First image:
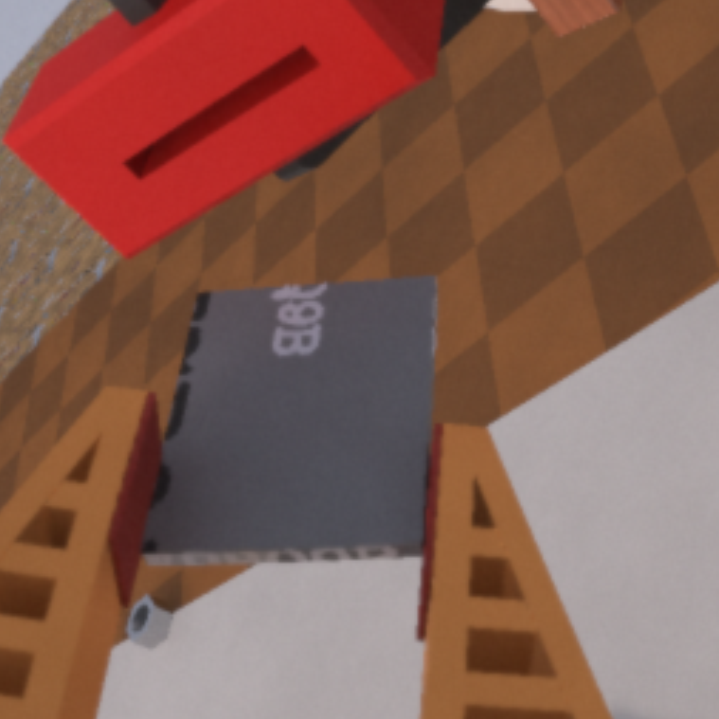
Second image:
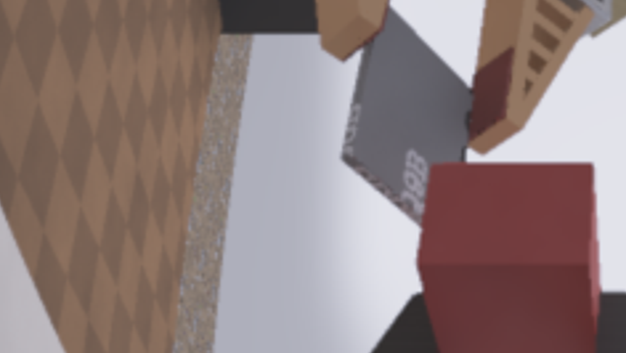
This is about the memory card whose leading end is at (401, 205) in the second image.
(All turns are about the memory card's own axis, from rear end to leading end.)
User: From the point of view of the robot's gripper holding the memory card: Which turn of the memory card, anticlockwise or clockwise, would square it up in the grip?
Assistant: Clockwise
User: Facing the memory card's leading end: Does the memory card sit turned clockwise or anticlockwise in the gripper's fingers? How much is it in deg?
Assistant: 12° clockwise
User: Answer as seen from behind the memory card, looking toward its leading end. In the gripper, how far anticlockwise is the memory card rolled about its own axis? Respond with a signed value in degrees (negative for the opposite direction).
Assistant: 12
